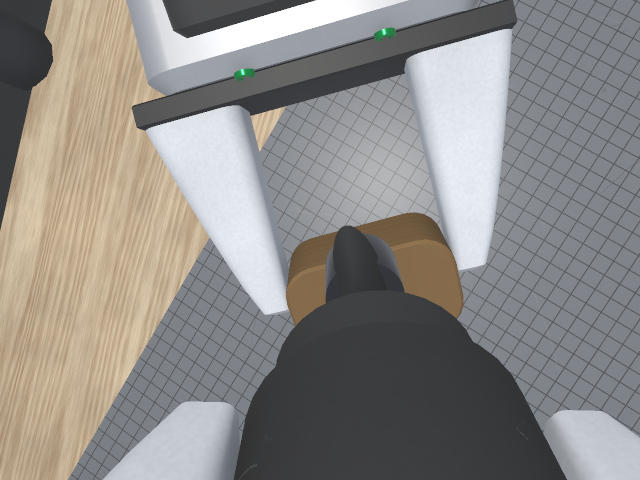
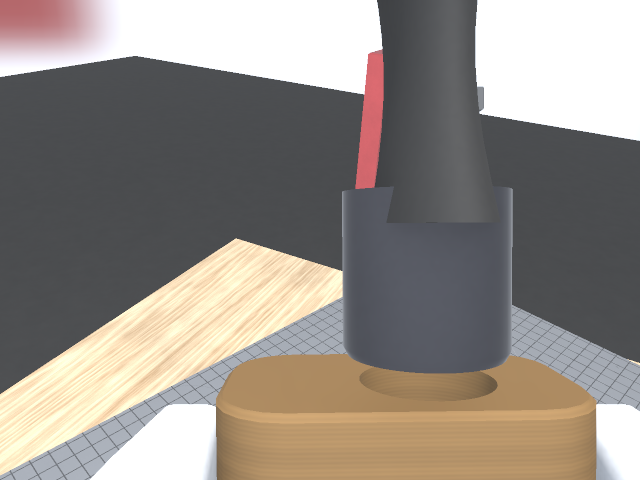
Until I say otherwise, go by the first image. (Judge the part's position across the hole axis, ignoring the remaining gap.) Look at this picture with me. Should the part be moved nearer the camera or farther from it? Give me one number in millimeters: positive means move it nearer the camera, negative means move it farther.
-13.1 mm
